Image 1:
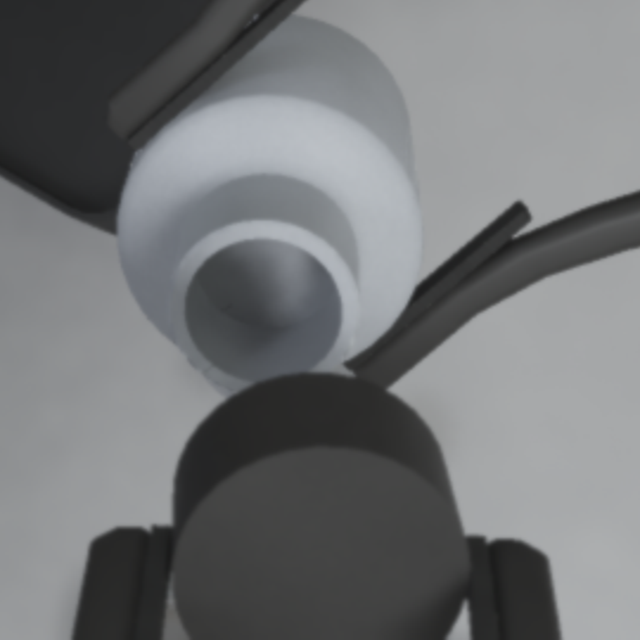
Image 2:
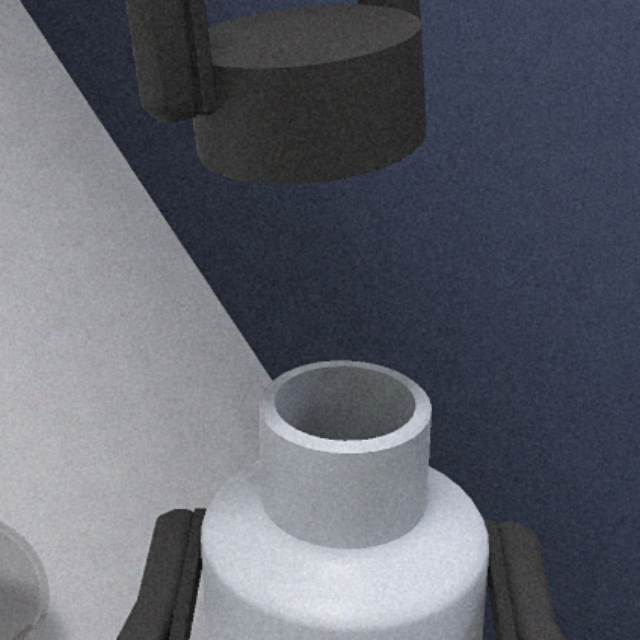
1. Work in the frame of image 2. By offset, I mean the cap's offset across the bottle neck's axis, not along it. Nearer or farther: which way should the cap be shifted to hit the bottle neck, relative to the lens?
Farther

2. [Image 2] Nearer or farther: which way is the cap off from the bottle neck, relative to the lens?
Nearer

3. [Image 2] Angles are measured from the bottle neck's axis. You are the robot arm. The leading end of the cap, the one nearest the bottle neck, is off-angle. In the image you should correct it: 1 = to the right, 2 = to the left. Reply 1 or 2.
2

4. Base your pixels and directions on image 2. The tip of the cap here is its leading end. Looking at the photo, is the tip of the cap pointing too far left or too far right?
It's pointing too far right.

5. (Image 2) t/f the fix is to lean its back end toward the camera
false

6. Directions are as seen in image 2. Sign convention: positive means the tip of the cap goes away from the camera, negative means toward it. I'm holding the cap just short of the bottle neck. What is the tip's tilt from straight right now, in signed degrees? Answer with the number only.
2

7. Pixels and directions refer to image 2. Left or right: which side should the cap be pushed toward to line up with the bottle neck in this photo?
right

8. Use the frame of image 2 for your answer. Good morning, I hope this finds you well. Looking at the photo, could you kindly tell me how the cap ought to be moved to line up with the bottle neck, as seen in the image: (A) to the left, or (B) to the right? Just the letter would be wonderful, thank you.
B
